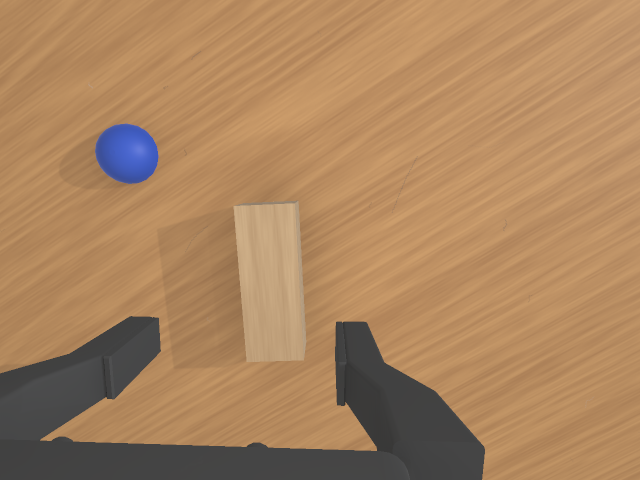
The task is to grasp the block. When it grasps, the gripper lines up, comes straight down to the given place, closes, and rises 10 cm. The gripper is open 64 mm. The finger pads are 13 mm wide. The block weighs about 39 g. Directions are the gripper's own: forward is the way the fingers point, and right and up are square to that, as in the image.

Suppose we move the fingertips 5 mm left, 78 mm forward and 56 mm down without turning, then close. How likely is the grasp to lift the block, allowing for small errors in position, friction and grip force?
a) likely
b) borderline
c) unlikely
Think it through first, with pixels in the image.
Open fingertips: [216, 367] and [323, 370]
Their height above the table: 11 mm
Way in: clear.
Between the pads: nothing. They close 4 mm to the side of it.
Answer: c

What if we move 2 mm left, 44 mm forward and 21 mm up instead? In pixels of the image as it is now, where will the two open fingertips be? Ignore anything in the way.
[195, 253] and [330, 255]
